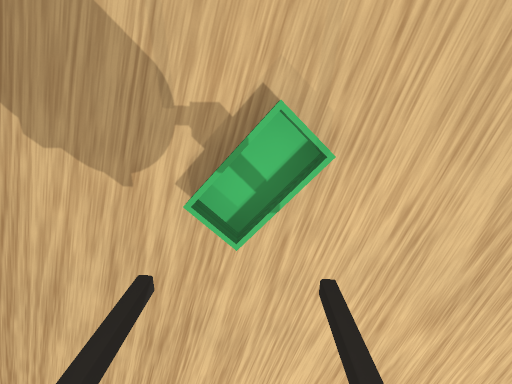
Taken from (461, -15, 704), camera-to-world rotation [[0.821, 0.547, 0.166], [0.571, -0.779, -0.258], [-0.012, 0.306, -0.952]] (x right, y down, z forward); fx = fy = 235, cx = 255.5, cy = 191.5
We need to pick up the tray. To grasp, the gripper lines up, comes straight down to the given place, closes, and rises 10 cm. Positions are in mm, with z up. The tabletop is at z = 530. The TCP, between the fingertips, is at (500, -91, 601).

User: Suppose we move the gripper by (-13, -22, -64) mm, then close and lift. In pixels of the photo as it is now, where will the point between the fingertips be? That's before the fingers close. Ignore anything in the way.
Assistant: (215, 241)

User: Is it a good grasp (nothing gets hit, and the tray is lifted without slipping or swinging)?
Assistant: No.
